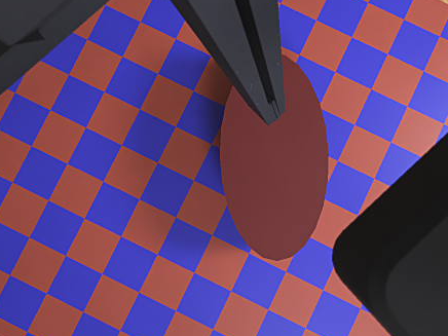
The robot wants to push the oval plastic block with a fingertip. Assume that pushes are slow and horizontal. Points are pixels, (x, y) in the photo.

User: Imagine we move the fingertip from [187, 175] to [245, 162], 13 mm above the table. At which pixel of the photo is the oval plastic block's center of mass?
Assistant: [271, 155]

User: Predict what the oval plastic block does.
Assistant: It slides along with almost no turn.
